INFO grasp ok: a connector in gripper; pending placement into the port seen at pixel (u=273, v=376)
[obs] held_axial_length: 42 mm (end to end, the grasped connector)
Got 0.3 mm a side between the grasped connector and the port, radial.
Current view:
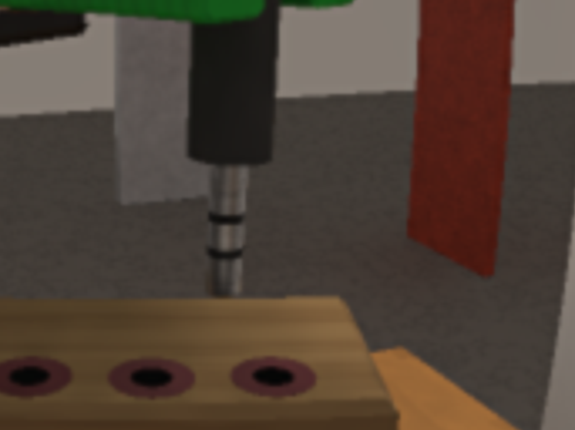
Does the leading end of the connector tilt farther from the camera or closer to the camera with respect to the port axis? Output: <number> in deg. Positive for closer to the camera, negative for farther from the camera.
2
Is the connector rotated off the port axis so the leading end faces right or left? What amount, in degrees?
Left, 1°
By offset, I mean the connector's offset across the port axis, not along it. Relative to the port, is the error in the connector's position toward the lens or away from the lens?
Away from the lens
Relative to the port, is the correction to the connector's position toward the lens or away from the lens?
Toward the lens
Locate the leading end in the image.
(222, 294)
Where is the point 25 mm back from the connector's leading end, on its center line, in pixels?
(234, 40)
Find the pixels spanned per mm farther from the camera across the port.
4.7
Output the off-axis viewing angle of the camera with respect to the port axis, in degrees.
62°
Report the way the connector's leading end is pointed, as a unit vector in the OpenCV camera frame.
[-0.02, 0.97, 0.22]
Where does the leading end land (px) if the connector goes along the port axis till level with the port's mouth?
(220, 356)
